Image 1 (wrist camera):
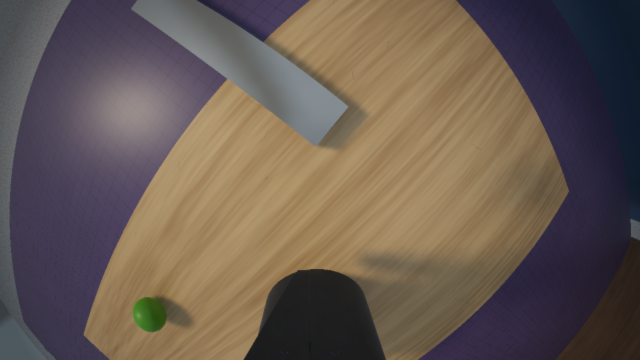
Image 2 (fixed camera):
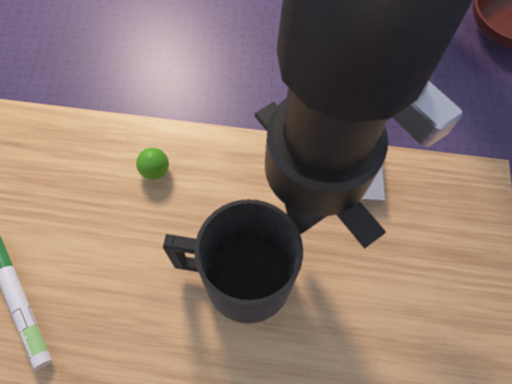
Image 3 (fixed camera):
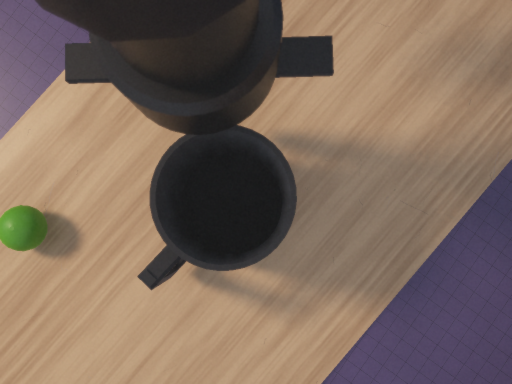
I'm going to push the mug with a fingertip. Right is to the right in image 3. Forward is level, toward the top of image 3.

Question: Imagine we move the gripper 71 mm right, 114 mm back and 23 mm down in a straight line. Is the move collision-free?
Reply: No
